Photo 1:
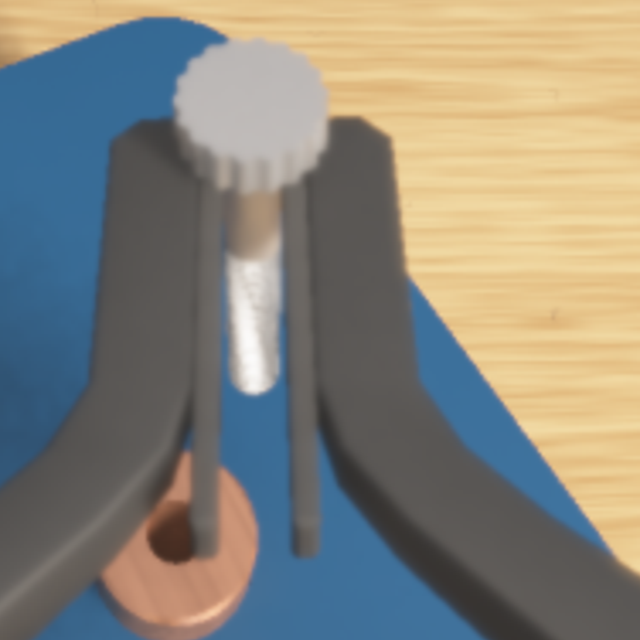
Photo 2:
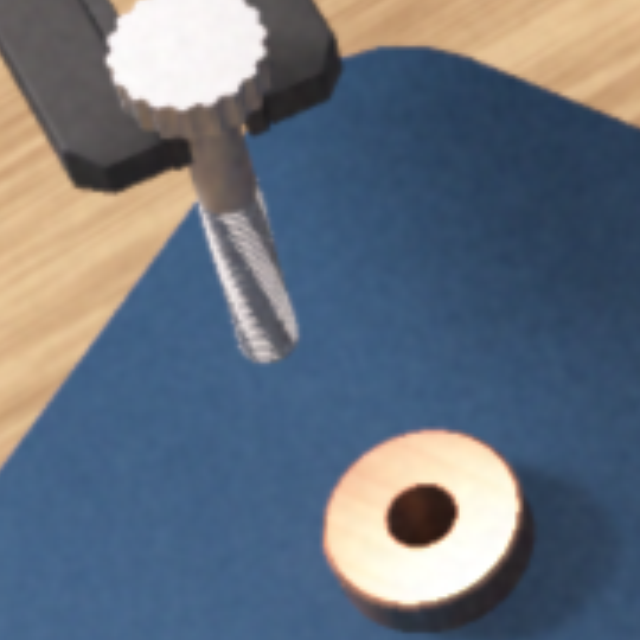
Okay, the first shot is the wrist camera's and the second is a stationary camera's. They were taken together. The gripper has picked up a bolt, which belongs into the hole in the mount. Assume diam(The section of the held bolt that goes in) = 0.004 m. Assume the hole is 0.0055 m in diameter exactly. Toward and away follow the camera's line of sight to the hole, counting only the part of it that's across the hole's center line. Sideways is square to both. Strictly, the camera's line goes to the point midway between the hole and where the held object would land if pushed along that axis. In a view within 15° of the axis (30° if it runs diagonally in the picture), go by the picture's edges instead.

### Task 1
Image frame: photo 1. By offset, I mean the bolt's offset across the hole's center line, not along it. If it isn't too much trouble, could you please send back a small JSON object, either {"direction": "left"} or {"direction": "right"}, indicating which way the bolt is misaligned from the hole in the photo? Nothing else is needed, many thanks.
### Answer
{"direction": "right"}

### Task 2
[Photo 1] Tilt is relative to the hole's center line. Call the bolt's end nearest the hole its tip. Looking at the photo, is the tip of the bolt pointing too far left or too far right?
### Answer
It's pointing too far right.

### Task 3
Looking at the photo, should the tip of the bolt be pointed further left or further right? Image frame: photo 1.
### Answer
It should be pointed further left.

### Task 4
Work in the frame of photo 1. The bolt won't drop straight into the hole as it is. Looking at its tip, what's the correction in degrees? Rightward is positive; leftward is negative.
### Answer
-6°
